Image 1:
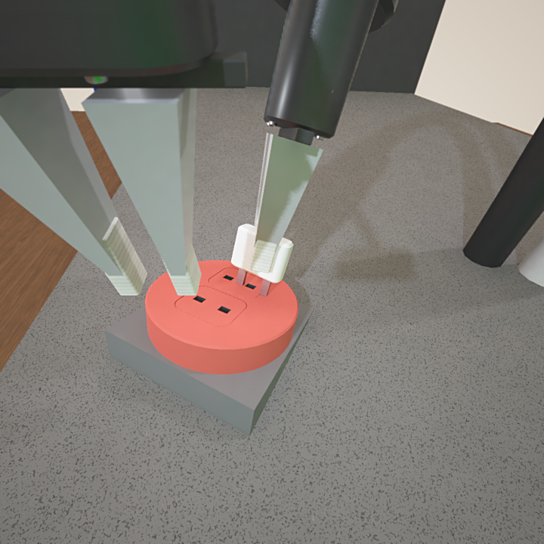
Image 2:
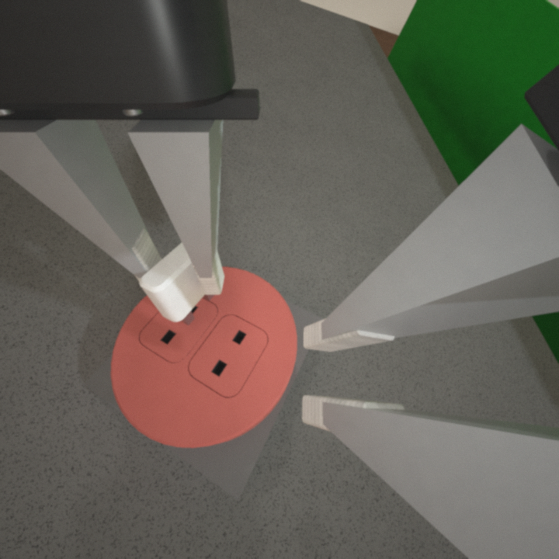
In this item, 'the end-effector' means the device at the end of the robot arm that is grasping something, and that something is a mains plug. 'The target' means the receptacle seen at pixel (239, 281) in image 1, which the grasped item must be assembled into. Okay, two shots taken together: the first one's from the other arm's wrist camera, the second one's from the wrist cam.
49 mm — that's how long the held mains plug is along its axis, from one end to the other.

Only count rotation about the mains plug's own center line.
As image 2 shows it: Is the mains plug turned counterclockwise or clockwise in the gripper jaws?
Clockwise

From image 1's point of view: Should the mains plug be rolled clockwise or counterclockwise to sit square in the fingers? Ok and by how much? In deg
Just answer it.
27.1° counterclockwise
